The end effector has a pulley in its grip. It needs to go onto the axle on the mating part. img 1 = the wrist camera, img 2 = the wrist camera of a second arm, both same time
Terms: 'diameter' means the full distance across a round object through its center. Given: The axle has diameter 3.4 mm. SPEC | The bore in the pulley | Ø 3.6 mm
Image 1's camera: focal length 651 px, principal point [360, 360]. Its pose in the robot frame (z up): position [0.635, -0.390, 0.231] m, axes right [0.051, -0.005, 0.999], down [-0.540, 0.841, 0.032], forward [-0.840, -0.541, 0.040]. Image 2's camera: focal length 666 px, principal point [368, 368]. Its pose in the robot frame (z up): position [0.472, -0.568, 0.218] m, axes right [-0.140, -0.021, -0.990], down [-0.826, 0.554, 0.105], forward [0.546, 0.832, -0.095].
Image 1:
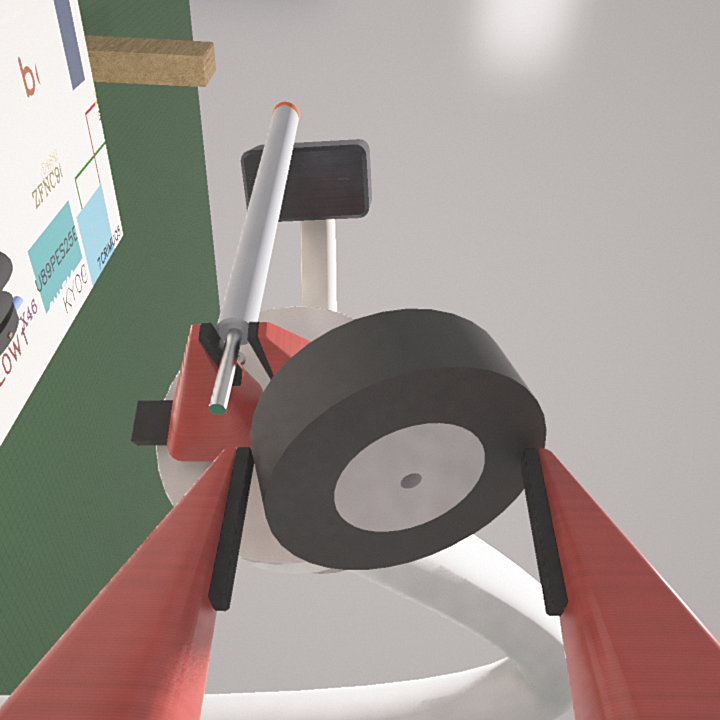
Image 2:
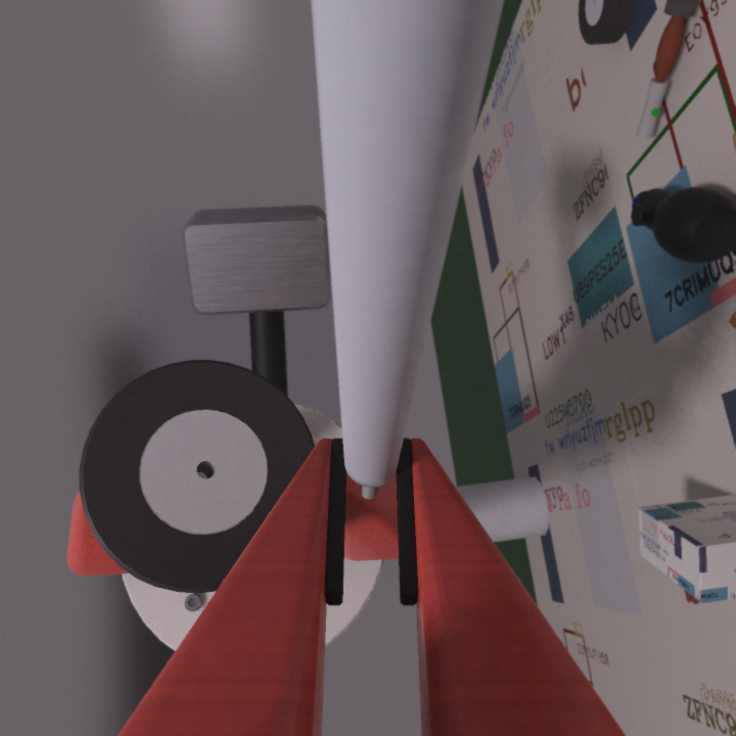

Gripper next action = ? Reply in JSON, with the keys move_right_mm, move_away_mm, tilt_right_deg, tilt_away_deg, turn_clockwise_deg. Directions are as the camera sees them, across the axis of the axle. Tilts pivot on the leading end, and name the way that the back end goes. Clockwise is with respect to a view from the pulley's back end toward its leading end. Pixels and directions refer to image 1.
{"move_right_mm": -30.6, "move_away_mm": 12.9, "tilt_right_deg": -16, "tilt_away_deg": 9, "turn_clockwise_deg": 0}
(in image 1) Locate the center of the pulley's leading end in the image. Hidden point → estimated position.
[382, 416]
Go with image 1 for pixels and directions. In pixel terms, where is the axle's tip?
[217, 409]
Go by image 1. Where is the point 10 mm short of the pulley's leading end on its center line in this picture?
[400, 457]
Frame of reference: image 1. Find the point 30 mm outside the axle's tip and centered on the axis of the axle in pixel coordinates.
[184, 550]
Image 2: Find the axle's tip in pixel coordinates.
[368, 490]
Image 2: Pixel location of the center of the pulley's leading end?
[205, 469]
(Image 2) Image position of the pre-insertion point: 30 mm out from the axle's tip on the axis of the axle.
[366, 517]
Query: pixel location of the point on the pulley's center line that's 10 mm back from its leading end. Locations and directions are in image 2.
[201, 477]
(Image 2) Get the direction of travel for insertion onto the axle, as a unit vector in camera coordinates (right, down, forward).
[0.01, -0.38, -0.93]
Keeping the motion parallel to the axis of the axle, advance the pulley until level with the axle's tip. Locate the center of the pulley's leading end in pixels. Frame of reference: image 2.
[197, 460]
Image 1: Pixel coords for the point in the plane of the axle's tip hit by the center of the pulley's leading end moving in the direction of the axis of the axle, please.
[383, 384]
